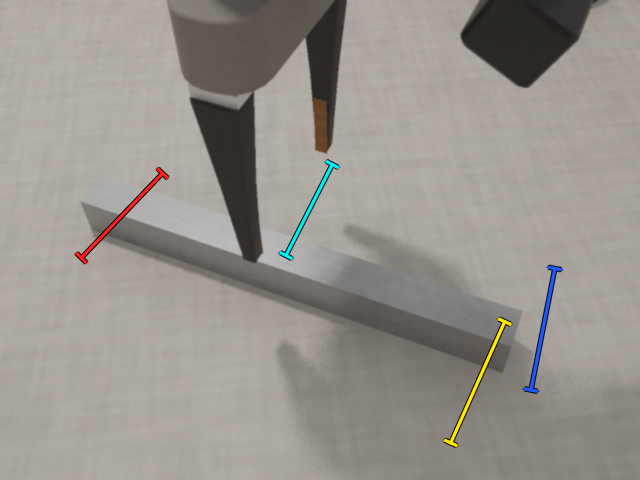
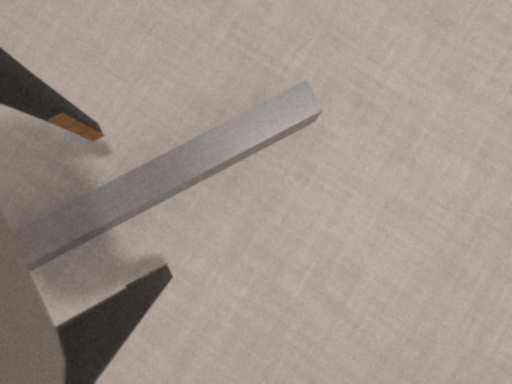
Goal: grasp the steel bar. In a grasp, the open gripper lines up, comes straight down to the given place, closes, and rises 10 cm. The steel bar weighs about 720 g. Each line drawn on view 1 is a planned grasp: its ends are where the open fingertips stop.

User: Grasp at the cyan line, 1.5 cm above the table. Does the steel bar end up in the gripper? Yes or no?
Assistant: No
